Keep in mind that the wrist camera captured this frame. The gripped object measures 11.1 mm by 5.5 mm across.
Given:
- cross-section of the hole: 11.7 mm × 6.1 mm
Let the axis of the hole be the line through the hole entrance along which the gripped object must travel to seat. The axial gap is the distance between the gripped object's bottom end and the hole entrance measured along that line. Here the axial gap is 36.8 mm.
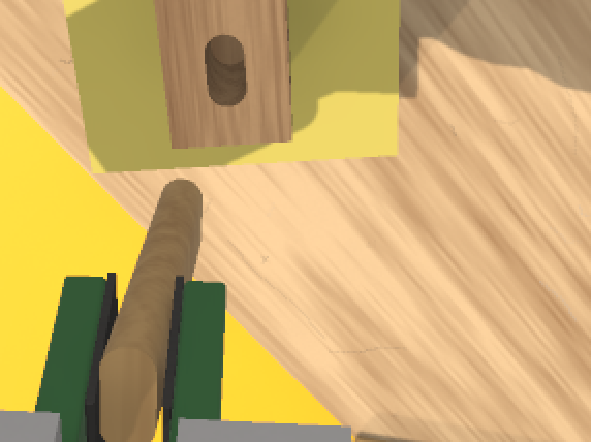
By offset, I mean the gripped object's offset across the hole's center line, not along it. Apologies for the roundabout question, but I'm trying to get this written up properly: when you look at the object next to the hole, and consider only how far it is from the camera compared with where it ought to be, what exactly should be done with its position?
Move it closer to the camera

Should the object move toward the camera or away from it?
toward

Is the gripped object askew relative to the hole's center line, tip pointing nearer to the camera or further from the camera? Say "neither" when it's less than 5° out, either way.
Further

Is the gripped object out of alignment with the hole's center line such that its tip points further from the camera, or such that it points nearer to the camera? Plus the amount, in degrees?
Further, 12°

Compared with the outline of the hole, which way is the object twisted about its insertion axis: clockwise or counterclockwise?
It's twisted clockwise.

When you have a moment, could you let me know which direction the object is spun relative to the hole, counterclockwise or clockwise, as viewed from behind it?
Clockwise

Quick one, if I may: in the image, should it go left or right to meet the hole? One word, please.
right

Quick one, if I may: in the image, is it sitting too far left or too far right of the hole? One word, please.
left

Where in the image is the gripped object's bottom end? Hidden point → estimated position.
(181, 219)

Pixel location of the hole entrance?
(225, 71)

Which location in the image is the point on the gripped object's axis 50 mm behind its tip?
(132, 386)

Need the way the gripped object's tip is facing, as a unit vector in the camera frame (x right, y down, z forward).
[0.07, -0.48, 0.87]

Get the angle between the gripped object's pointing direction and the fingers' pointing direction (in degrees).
12°

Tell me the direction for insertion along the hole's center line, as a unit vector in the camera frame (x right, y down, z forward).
[0.03, -0.66, 0.75]

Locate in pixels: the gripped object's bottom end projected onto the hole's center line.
(217, 192)

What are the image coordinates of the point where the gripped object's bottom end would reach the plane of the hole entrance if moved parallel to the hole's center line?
(194, 95)

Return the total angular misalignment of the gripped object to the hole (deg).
12°
